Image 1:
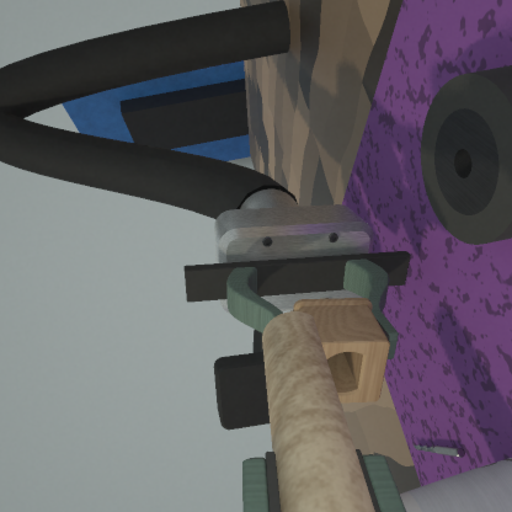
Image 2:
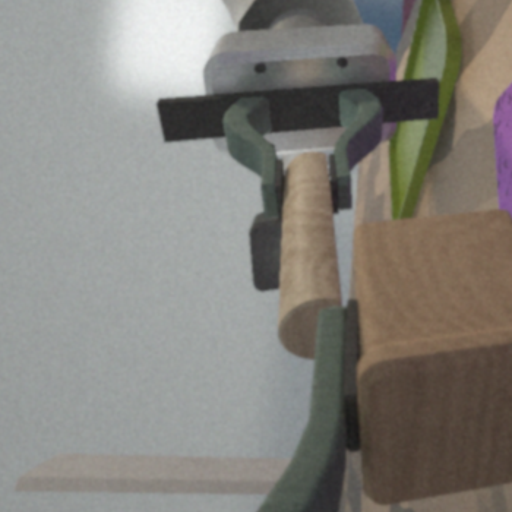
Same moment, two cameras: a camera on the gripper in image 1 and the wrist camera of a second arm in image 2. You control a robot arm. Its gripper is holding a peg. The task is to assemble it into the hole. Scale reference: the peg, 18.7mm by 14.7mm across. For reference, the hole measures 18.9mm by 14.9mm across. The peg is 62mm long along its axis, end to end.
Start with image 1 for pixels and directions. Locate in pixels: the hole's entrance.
(346, 374)
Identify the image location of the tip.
(292, 336)
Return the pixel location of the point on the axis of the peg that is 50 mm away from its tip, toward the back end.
(325, 488)
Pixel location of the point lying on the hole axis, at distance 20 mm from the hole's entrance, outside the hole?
(362, 418)
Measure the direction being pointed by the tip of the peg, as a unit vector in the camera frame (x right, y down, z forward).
[-0.03, -0.41, 0.91]
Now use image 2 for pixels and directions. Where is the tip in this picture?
(320, 332)
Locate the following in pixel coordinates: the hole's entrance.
(430, 274)
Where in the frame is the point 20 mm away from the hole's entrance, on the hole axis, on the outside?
(409, 203)
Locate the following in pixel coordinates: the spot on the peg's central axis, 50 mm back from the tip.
(313, 194)
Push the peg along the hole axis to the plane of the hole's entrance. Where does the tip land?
(321, 376)
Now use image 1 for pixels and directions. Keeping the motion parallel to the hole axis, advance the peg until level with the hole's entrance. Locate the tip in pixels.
(288, 318)
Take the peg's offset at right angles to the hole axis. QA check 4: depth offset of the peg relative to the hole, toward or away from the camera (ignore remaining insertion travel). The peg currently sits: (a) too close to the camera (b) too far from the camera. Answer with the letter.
a
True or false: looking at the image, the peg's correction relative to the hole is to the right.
True
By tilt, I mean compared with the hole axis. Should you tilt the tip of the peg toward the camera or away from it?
toward
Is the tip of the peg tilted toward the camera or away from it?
away
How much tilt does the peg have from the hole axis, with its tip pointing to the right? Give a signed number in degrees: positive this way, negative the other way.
0
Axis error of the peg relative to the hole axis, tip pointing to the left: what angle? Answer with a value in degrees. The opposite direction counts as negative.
0
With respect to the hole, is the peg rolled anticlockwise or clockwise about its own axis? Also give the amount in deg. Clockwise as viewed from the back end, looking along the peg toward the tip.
Clockwise, 3°
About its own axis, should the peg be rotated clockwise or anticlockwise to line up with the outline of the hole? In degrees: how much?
Anticlockwise, 3°
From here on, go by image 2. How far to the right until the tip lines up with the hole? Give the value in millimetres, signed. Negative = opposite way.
23.7
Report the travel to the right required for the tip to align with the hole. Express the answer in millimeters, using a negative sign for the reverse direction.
23.7
